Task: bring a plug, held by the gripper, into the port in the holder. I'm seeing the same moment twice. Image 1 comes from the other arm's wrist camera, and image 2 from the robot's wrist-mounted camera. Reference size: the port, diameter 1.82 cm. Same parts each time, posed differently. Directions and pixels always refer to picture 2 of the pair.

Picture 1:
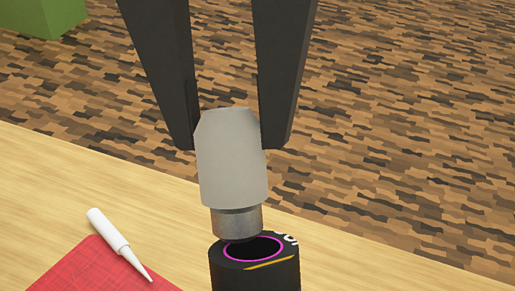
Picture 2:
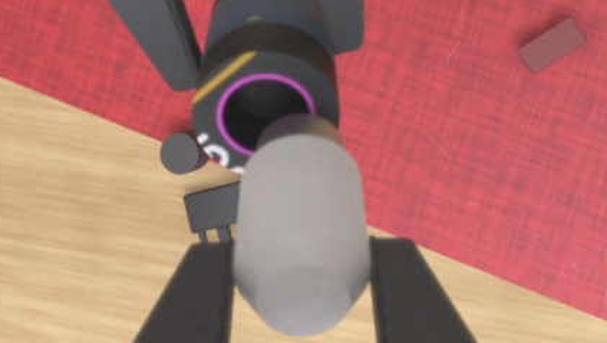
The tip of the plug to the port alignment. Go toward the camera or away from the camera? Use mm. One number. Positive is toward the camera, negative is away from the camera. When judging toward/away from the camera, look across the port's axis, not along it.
5.3

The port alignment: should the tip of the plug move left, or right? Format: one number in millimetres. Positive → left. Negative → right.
7.1

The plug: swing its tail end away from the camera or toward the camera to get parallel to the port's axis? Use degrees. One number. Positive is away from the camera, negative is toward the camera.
0

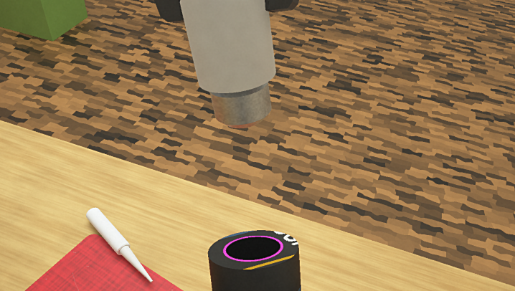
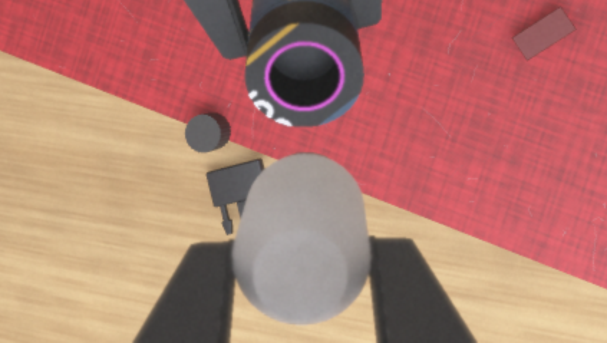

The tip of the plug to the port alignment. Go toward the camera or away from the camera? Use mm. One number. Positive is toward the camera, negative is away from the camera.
2.4

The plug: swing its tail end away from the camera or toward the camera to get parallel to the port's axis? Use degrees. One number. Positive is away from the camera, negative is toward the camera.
20

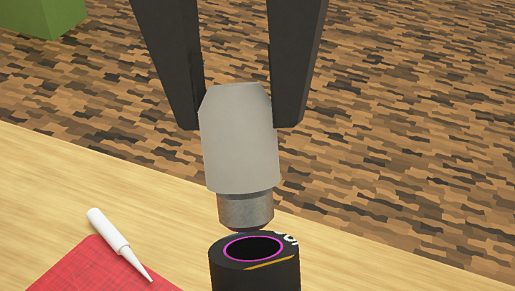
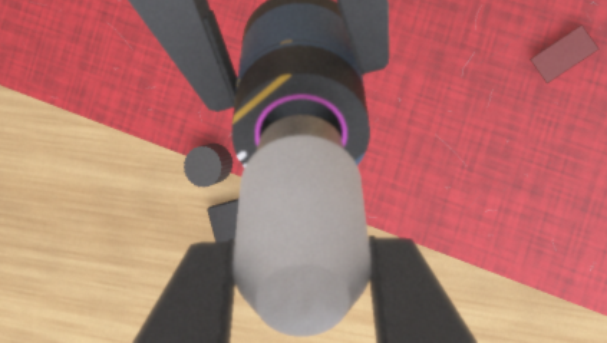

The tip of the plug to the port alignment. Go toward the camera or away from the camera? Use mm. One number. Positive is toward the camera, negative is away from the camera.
-3.8

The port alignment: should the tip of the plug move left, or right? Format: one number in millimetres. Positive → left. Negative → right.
-0.2

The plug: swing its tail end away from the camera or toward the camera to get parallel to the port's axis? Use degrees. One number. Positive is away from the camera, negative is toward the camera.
0

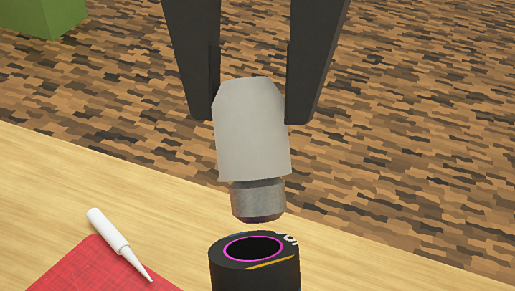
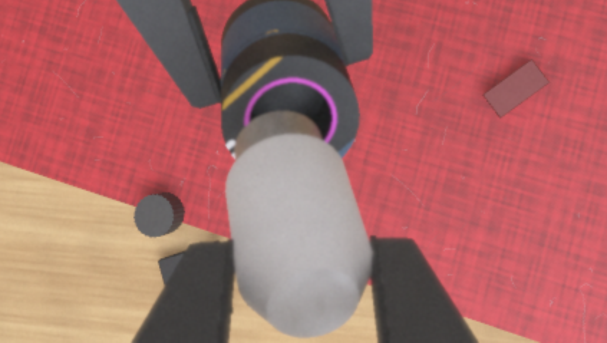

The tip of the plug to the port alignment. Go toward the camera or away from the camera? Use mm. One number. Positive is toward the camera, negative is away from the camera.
-1.8

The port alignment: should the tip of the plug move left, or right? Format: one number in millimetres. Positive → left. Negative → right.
-3.6

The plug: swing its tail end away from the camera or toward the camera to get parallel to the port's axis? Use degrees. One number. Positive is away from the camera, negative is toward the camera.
-8

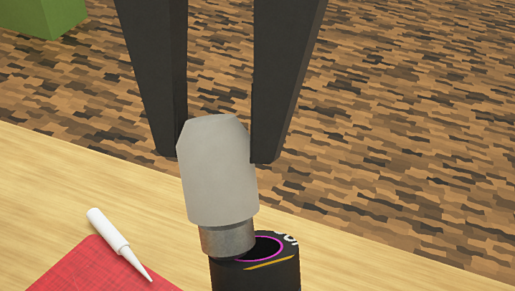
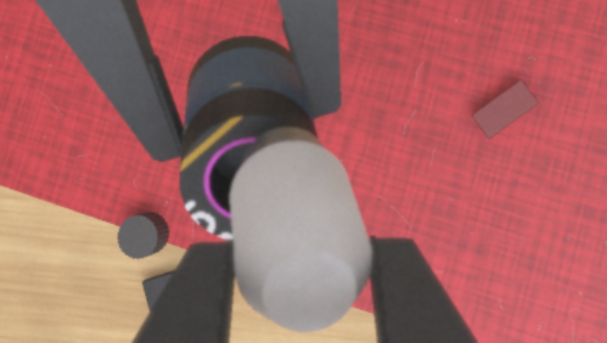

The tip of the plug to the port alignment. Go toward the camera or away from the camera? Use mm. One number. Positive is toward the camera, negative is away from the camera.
-4.2

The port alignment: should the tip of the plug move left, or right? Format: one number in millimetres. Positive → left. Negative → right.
6.8

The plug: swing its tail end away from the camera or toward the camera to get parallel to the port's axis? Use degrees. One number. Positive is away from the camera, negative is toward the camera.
2
